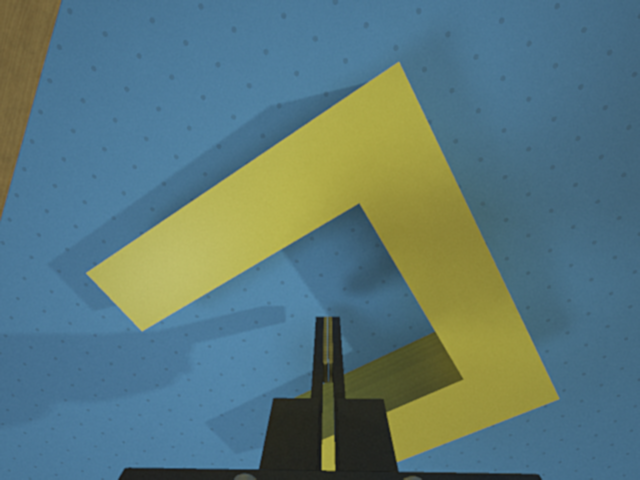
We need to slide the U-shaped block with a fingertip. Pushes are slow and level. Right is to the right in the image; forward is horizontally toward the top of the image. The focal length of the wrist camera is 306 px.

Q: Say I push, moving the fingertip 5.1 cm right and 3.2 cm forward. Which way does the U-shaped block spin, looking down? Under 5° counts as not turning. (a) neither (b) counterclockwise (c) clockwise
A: a

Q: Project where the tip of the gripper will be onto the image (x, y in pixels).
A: [458, 258]

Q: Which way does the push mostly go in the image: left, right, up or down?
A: right

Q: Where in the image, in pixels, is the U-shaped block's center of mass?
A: [361, 303]
